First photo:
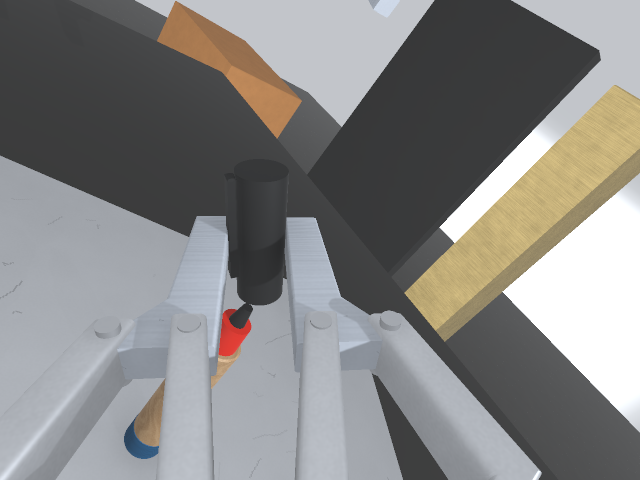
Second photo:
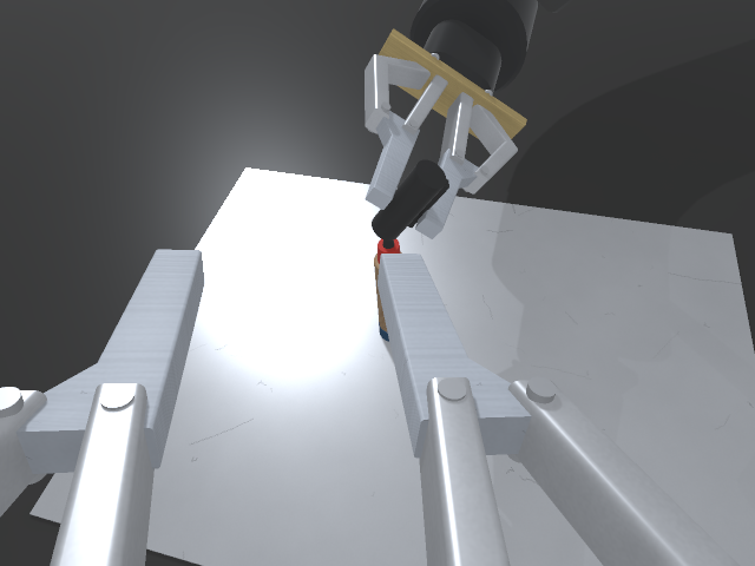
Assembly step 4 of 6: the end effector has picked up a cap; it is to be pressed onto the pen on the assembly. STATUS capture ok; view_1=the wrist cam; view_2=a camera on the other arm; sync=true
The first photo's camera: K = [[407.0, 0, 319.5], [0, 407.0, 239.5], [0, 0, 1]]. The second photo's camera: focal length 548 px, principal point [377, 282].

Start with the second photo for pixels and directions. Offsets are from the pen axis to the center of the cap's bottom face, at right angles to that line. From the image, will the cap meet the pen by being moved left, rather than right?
No

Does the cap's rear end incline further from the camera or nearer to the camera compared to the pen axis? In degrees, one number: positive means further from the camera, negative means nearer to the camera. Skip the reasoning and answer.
-10

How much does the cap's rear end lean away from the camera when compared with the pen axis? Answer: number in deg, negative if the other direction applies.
-10

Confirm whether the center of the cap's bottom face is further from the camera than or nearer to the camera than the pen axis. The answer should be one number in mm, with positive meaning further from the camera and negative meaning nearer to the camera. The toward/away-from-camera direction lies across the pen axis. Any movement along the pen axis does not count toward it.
-1.9

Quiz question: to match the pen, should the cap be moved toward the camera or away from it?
Away from it

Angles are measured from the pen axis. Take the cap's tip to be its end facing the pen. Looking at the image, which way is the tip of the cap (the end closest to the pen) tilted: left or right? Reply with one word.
left
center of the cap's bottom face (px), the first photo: [259, 290]
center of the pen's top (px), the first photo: [248, 307]
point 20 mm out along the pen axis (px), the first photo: [281, 265]
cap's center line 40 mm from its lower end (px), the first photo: [261, 177]
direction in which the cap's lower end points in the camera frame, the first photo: [-0.09, 0.83, 0.56]
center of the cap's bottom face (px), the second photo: [385, 228]
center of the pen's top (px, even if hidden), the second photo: [388, 234]
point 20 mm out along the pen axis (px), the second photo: [386, 203]
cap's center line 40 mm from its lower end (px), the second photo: [428, 177]
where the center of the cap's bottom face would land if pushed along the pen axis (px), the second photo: [385, 237]
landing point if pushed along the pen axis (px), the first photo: [249, 303]
